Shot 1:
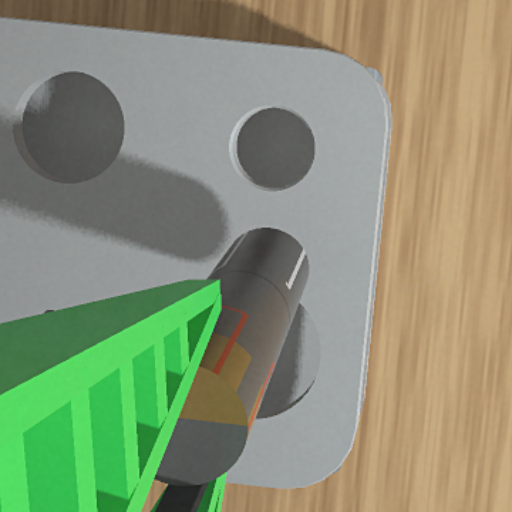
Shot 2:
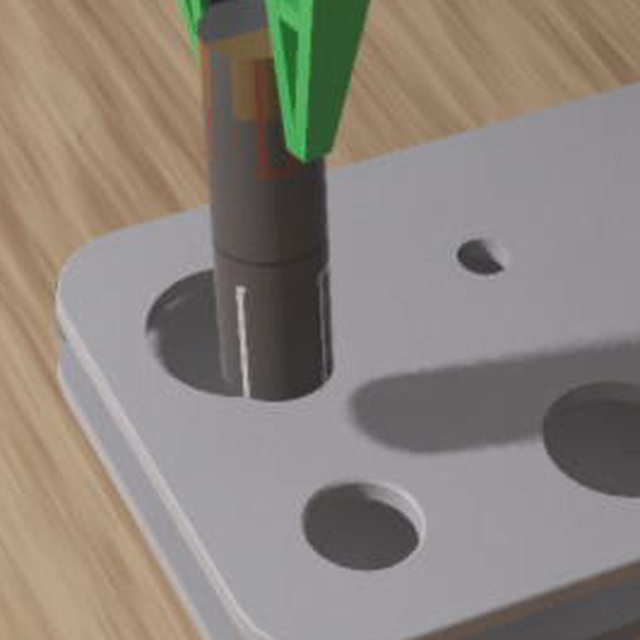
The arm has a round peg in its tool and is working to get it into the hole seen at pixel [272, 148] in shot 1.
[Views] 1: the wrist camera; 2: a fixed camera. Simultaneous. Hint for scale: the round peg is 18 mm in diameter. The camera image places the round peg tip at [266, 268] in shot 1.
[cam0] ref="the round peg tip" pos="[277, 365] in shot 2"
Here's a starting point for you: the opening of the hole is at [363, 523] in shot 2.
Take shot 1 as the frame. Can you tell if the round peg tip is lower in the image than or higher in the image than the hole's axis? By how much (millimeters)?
lower, 24.9 mm

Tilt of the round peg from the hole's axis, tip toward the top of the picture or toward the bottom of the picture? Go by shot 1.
up

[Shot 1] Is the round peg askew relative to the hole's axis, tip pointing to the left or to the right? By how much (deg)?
left, 1 deg

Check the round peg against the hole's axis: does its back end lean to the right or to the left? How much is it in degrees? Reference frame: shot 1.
right, 1 deg
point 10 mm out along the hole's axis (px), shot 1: [263, 150]
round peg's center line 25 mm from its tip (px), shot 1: [242, 314]
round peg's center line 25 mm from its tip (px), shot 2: [270, 239]
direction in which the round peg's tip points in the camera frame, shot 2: [0.06, 0.78, 0.63]
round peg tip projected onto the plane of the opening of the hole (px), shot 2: [273, 426]
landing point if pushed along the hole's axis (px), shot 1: [279, 256]

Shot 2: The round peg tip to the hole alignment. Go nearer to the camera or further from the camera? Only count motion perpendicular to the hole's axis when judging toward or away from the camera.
nearer

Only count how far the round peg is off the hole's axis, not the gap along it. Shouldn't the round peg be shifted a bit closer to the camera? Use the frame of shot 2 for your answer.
Yes

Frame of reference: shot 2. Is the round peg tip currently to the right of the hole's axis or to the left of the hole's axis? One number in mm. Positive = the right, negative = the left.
-15.7

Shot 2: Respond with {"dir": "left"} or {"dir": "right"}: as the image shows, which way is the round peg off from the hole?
{"dir": "left"}
